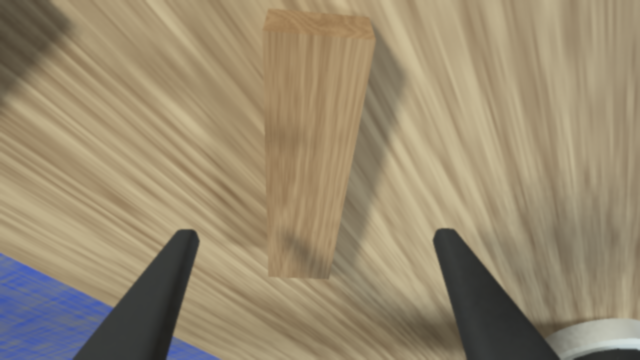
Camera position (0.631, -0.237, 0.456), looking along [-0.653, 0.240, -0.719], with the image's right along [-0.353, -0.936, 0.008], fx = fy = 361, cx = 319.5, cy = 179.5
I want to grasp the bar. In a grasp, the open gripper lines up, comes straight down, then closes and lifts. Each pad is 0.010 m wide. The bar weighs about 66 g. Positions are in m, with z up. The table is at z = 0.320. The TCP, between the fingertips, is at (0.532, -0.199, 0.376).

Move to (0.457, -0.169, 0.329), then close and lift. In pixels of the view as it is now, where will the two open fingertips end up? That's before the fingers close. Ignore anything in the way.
(243, 255) and (384, 255)

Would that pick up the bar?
Yes.

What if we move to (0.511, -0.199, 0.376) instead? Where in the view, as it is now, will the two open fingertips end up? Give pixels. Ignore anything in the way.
(228, 265) and (441, 265)
